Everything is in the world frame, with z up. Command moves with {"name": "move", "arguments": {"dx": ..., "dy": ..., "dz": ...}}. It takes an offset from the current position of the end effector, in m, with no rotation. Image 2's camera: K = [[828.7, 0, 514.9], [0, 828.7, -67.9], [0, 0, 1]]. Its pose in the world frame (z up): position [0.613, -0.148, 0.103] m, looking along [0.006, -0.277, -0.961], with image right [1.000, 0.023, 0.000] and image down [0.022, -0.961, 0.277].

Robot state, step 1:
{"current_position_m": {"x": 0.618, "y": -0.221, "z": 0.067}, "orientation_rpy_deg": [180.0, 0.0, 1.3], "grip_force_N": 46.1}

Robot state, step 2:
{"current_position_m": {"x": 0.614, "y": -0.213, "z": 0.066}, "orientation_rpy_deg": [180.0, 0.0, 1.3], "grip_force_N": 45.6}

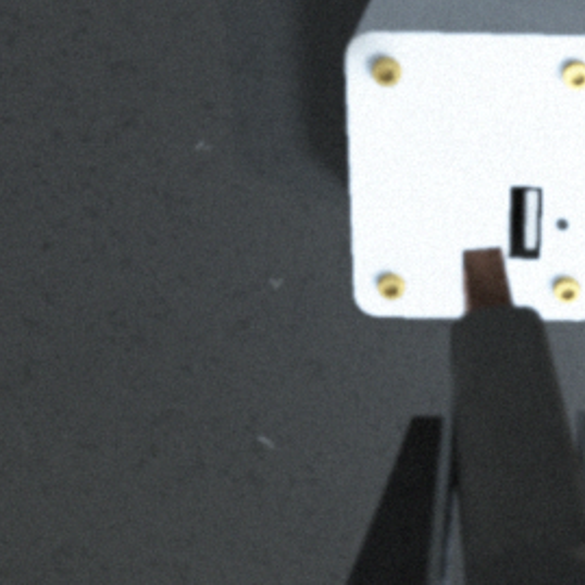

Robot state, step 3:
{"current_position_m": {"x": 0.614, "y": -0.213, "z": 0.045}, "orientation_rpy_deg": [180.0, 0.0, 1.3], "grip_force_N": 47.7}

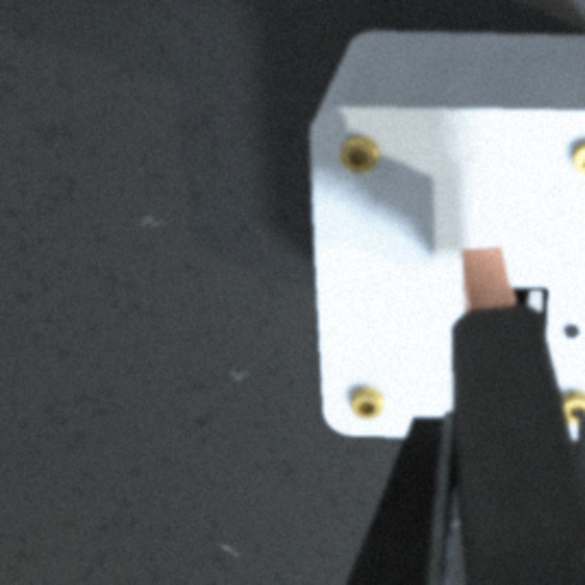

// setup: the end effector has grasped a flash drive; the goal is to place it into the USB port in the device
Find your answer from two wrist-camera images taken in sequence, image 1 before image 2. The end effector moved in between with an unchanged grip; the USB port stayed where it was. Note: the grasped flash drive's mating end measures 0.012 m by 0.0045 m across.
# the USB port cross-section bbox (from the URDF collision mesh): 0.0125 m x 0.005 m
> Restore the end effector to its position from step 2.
{"name": "move", "arguments": {"dx": 0.000, "dy": 0.000, "dz": 0.021}}

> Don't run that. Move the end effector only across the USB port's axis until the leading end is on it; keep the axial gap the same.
{"name": "move", "arguments": {"dx": 0.005, "dy": -0.011, "dz": 0.000}}

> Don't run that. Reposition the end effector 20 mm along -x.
{"name": "move", "arguments": {"dx": -0.020, "dy": 0.000, "dz": 0.000}}
